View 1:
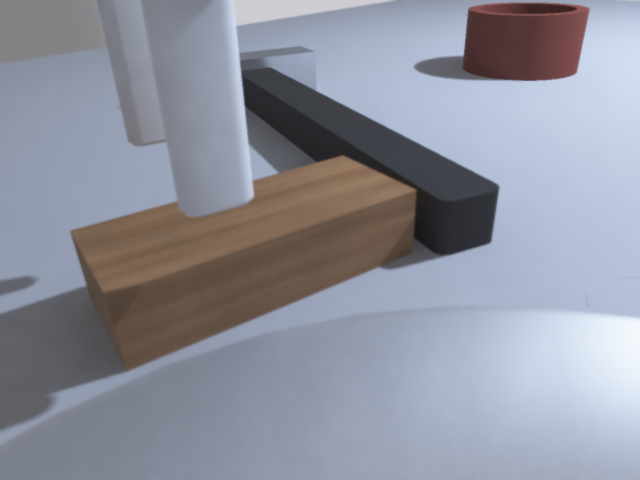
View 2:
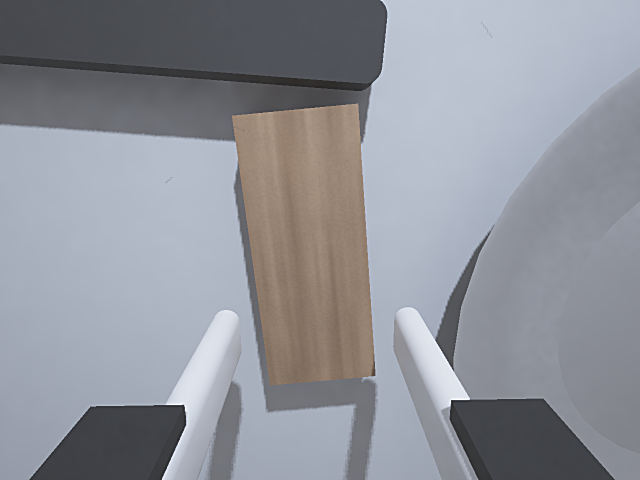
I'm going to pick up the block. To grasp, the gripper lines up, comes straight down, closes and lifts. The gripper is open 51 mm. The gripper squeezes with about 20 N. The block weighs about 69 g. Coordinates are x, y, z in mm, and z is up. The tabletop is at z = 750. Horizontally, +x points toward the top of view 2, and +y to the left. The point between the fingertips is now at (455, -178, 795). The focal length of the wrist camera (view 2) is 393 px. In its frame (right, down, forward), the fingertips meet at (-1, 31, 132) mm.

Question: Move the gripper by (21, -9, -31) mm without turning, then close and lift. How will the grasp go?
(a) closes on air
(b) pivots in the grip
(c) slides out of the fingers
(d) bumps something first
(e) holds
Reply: d

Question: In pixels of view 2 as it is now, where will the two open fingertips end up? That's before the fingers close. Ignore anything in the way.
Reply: (276, 249) and (403, 247)

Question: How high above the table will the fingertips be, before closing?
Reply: 14 mm

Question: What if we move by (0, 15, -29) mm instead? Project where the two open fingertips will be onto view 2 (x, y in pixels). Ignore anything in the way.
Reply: (217, 299) and (342, 298)

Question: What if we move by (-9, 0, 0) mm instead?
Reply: (242, 357) and (391, 355)

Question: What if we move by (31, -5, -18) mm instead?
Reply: (258, 230) and (399, 228)

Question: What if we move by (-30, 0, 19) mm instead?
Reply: (234, 451) and (400, 448)

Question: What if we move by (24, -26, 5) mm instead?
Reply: (318, 269) and (482, 266)

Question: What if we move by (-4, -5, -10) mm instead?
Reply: (260, 331) and (400, 329)
